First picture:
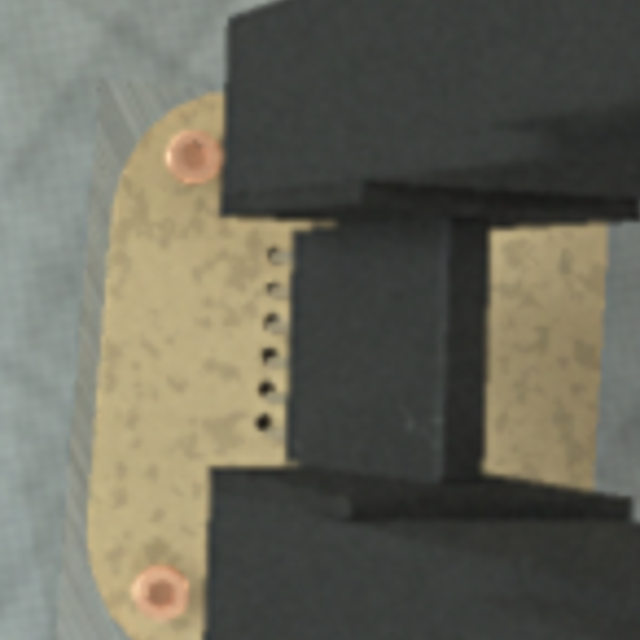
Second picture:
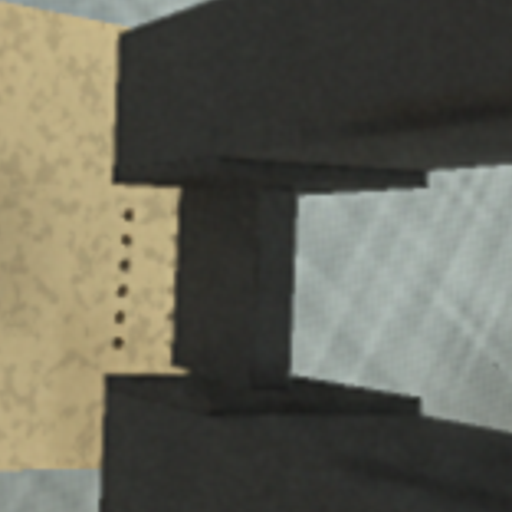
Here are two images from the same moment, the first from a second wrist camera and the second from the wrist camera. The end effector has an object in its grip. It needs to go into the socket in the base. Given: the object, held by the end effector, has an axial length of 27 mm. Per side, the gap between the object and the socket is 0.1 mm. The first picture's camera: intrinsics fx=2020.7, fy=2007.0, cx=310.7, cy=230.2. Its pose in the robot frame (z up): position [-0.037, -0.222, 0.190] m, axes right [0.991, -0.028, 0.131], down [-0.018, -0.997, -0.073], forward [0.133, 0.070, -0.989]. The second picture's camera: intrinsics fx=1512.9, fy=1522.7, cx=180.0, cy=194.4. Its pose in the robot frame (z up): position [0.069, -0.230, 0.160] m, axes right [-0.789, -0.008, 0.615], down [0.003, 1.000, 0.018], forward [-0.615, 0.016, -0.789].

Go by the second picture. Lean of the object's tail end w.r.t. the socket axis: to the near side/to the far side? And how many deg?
19.6° to the near side
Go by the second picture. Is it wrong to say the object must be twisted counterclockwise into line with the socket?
Yes
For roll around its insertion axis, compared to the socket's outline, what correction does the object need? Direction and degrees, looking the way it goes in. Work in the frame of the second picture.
Clockwise 2.3°
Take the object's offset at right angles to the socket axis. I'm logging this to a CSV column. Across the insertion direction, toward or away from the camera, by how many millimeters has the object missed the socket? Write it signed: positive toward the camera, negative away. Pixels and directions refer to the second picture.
-1
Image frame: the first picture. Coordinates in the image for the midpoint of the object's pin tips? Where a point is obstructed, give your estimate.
[273, 345]
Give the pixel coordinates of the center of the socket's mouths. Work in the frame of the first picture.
[271, 338]
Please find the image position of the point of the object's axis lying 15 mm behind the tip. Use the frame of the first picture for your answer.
[373, 348]
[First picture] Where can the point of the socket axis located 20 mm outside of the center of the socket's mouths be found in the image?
[305, 333]
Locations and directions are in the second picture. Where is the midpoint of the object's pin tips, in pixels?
[172, 277]
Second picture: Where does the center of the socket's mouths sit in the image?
[123, 279]
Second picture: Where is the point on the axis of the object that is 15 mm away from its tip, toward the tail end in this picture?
[226, 283]
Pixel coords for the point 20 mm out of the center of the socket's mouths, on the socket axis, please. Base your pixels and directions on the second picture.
[253, 292]
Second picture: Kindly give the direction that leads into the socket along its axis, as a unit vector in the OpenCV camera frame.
[-0.61, -0.02, 0.79]
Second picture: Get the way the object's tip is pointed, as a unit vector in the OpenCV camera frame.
[-0.32, 0.02, 0.95]
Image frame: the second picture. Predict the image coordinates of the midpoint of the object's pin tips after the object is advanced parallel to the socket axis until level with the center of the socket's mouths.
[129, 272]
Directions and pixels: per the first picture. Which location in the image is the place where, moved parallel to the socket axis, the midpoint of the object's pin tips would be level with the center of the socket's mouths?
[262, 346]
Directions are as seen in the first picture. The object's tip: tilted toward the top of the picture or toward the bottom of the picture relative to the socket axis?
up
